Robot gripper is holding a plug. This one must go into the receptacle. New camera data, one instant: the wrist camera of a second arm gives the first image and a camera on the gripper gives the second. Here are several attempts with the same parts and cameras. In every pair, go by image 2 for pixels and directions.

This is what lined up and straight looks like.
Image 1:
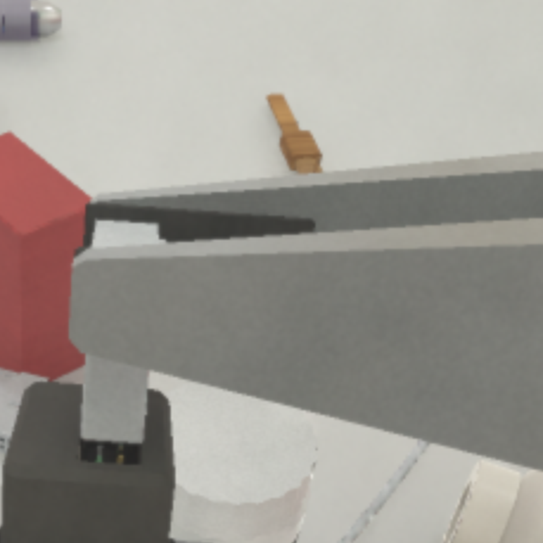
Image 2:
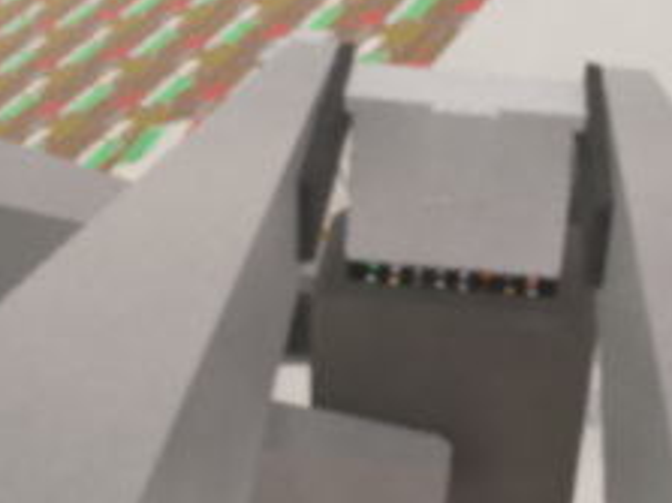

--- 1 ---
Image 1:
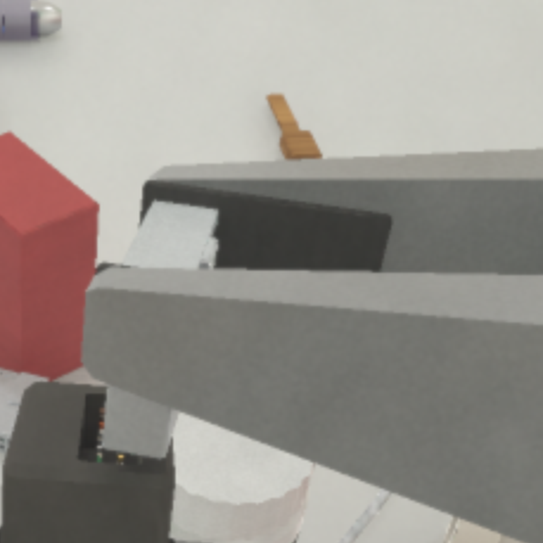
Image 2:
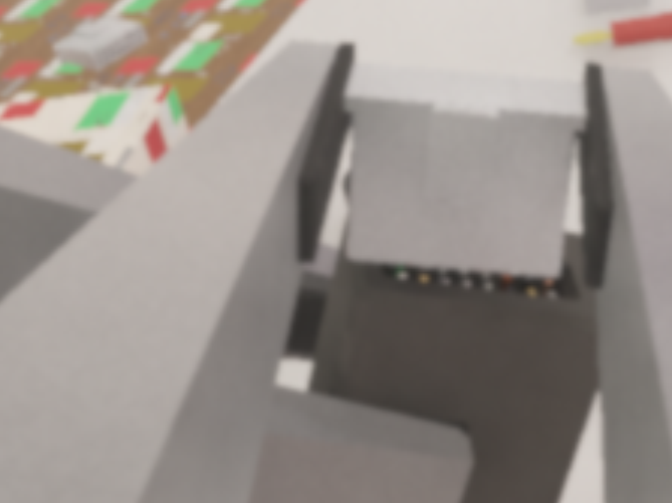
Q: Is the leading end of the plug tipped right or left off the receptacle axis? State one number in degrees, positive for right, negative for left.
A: +9
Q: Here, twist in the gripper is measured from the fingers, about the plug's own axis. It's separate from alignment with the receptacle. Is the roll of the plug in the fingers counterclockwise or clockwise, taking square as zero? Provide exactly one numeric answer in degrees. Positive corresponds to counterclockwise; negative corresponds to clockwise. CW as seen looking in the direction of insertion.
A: 0
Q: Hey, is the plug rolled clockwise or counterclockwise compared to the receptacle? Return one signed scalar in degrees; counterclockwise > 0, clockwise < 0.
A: -10
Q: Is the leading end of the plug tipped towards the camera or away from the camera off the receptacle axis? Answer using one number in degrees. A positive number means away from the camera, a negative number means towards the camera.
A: +3
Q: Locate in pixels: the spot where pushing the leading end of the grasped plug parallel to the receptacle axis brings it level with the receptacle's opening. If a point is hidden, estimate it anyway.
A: x=444, y=286
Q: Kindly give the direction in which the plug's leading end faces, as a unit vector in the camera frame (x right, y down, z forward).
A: [-0.07, 0.89, 0.46]
